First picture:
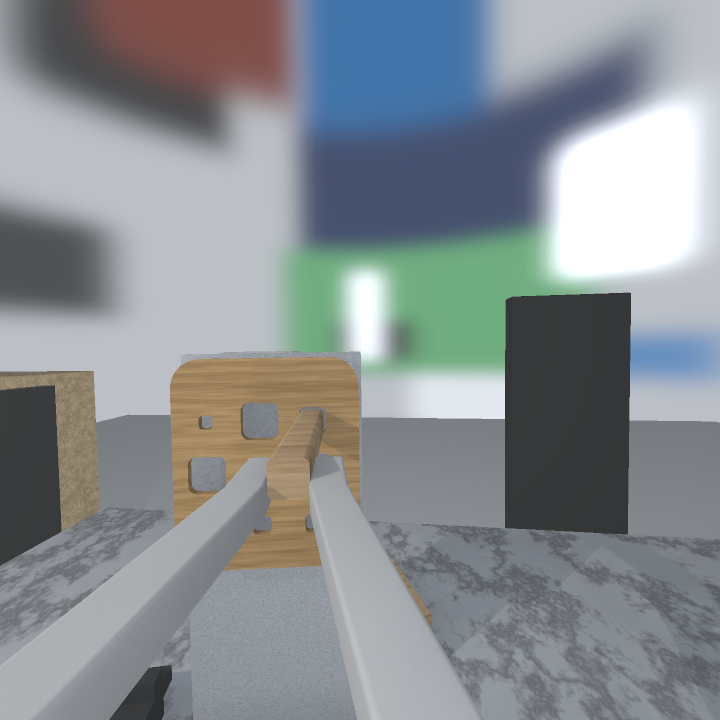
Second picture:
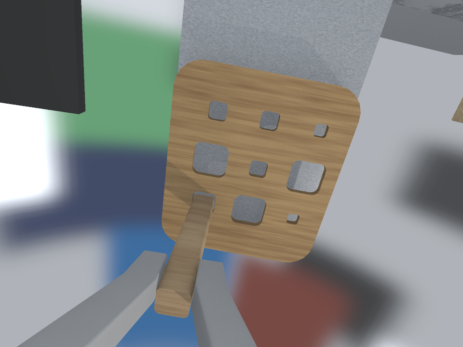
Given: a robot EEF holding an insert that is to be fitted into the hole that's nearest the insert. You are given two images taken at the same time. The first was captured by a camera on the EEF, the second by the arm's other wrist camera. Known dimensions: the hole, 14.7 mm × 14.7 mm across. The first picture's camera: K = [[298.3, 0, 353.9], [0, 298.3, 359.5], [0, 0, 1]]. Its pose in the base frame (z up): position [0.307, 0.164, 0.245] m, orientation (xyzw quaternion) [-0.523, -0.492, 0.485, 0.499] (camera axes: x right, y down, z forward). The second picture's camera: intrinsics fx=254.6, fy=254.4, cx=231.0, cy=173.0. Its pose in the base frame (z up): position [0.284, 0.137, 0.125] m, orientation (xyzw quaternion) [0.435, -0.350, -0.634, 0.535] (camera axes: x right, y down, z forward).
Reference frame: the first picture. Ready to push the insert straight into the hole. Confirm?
Yes. It's lined up and straight, so guide it straight in.
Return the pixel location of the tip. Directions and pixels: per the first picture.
[312, 421]
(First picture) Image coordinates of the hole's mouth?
[312, 420]
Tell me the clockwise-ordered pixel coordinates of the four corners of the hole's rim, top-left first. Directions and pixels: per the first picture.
[299, 407], [325, 406], [326, 432], [299, 433]
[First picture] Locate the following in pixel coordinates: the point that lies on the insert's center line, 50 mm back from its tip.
[299, 451]
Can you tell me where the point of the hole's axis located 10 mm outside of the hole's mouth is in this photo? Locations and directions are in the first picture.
[311, 424]
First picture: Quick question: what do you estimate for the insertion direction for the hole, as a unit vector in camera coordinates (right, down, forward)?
[-0.05, -0.03, 1.00]
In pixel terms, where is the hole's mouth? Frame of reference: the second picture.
[203, 202]
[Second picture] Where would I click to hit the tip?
[203, 204]
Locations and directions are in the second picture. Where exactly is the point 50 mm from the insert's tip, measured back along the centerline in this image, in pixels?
[186, 258]
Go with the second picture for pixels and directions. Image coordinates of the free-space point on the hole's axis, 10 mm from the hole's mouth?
[201, 210]
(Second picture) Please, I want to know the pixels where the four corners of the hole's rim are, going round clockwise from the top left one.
[193, 190], [216, 194], [213, 214], [190, 210]
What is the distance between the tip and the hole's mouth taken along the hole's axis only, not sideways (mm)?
2.0 mm
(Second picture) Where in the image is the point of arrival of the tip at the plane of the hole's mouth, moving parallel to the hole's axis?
[203, 202]
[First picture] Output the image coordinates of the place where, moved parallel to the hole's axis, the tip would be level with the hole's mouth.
[312, 420]
